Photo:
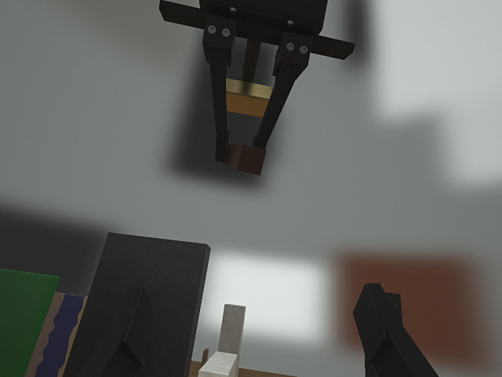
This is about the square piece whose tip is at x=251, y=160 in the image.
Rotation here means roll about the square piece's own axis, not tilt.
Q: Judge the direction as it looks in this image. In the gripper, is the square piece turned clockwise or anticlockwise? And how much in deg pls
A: clockwise, 4.7°

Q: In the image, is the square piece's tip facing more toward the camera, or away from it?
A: toward
